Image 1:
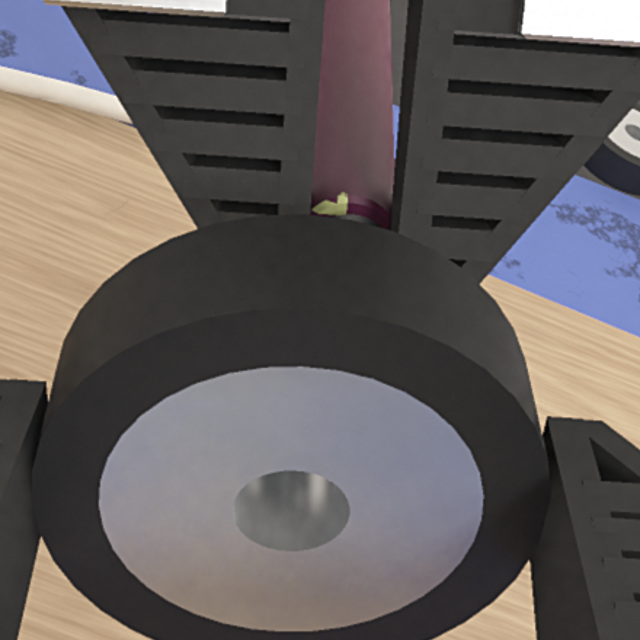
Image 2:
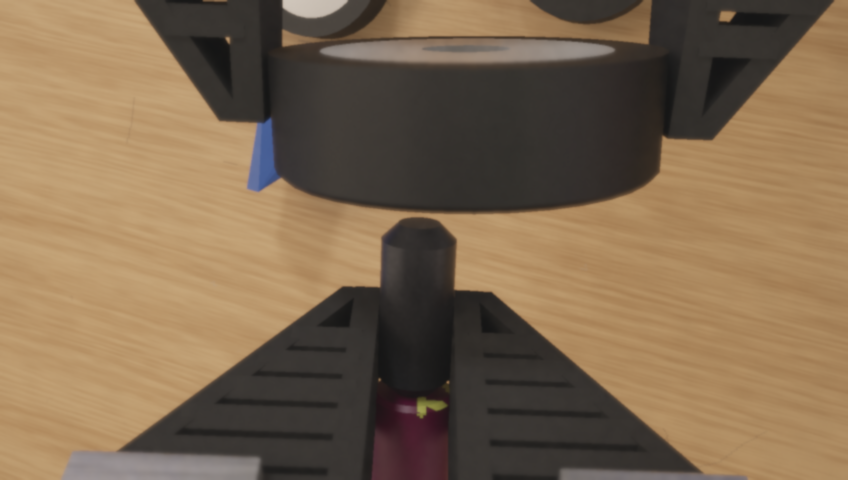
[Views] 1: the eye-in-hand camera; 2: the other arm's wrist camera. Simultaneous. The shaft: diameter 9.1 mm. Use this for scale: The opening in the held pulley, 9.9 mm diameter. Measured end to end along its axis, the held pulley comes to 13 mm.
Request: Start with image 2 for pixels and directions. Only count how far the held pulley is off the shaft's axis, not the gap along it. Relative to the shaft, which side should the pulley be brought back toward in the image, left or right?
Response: Left
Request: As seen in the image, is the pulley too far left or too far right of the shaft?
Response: Too far right
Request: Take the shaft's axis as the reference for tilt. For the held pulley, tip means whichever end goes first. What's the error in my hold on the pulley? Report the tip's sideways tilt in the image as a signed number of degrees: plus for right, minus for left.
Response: 2.6°
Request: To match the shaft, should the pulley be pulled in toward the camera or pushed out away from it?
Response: Pushed out
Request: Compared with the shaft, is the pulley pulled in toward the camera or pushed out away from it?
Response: Pulled in
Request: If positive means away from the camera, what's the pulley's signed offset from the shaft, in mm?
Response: -0.7 mm
